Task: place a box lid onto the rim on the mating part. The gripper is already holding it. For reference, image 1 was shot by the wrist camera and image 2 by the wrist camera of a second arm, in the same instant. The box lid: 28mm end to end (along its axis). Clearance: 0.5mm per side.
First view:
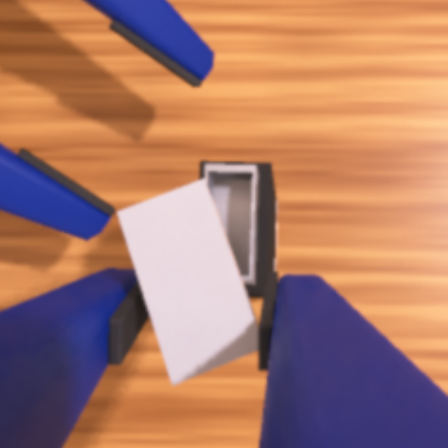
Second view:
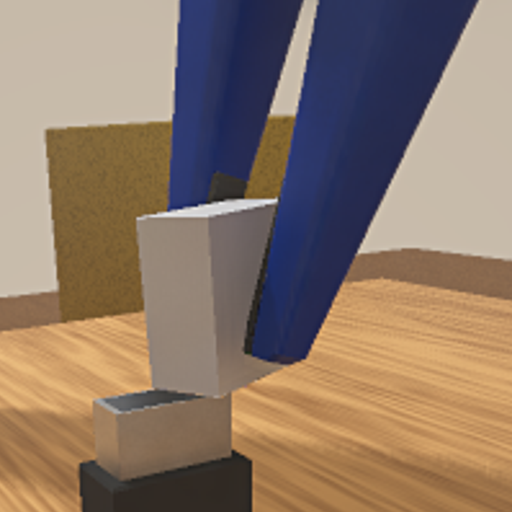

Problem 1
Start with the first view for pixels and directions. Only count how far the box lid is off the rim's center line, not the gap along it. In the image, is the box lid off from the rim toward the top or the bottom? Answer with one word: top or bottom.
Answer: bottom
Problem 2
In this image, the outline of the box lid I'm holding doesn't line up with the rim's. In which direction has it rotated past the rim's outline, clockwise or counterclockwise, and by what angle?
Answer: Counterclockwise, 23°.
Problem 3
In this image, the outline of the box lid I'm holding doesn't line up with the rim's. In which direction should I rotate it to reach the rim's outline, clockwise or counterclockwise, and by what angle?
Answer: Clockwise, 23°.
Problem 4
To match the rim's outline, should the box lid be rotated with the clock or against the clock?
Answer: with
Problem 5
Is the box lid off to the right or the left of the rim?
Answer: It's off to the left.
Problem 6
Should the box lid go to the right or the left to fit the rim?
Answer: It should go to the right.
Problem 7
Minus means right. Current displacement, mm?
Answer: 4 mm
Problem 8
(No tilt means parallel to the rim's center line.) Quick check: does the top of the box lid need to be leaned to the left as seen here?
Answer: Yes.
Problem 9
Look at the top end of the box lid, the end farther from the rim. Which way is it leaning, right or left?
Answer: Right
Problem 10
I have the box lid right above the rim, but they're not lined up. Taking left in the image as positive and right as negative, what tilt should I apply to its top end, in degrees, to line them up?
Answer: 2°
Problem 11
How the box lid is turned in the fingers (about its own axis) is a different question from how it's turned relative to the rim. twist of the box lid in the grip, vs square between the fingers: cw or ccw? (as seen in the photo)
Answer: ccw
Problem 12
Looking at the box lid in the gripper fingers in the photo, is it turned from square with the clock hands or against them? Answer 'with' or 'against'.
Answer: against
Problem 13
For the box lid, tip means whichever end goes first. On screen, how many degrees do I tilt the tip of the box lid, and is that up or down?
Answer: 2°, up
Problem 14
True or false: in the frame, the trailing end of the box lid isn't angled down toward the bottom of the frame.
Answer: True
